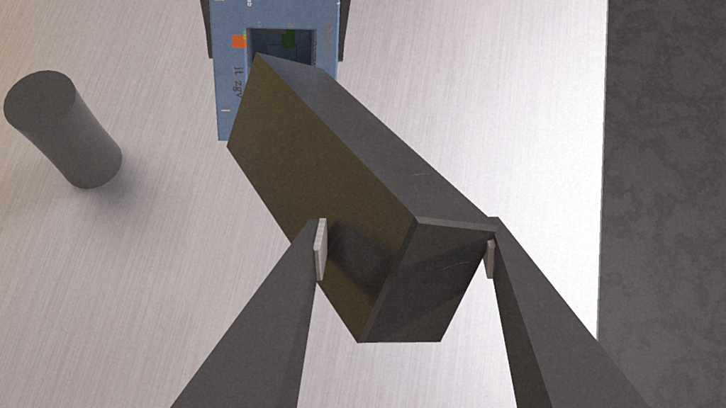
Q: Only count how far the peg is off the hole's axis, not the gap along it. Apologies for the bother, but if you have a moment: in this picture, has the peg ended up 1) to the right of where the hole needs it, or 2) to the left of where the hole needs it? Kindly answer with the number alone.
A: 2
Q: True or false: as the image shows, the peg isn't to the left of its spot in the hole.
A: False
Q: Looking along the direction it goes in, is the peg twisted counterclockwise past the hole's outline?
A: No.
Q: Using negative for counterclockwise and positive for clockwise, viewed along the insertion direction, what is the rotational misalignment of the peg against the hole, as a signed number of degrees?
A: +20°
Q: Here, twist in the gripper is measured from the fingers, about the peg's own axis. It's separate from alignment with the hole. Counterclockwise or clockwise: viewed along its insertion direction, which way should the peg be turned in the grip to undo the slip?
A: It should be turned counterclockwise in the grip.
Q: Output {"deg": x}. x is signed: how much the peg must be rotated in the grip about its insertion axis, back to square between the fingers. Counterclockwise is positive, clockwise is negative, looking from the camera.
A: {"deg": 26}
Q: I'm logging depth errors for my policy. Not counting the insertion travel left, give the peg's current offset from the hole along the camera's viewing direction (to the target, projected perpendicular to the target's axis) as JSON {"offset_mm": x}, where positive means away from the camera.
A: {"offset_mm": -2}
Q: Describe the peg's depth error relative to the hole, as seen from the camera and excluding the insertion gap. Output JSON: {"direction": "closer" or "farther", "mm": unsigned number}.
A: {"direction": "closer", "mm": 2}
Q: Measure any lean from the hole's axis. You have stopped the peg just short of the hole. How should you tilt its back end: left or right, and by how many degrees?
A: Left, 21°
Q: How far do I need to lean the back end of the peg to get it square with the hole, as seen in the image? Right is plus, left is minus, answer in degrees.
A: -21°
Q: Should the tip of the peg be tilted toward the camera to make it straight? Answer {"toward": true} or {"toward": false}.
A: {"toward": true}
